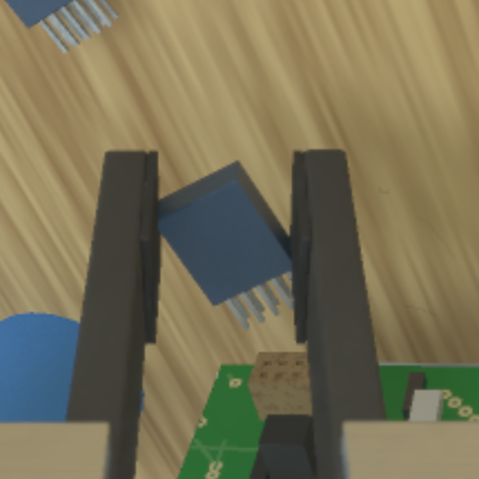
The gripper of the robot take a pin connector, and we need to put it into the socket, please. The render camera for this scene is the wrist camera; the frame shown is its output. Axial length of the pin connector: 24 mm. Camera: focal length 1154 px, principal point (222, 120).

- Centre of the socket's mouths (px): (297, 368)
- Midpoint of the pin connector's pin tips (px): (277, 309)
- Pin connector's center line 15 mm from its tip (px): (226, 234)
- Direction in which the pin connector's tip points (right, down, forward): [0.51, 0.77, 0.38]
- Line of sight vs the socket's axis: 48 degrees
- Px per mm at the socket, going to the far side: 4.6
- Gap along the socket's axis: 9.1 mm
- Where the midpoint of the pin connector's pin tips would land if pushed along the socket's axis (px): (291, 353)
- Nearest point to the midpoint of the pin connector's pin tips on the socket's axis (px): (283, 322)
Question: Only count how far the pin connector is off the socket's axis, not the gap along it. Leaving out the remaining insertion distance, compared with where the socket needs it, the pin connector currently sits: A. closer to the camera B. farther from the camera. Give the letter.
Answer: B
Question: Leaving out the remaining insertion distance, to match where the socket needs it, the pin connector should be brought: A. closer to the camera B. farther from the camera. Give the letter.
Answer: A
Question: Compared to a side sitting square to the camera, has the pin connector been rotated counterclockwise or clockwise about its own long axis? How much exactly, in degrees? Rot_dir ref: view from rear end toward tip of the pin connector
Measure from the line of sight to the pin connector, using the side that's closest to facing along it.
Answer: 19 degrees clockwise
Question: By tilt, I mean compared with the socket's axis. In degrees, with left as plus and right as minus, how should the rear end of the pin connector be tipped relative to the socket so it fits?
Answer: -15°
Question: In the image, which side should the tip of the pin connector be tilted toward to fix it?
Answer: Left
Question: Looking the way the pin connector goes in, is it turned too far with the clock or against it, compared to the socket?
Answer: Against it
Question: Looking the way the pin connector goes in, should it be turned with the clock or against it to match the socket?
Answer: With it
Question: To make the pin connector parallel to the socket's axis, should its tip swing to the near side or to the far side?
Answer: Far side
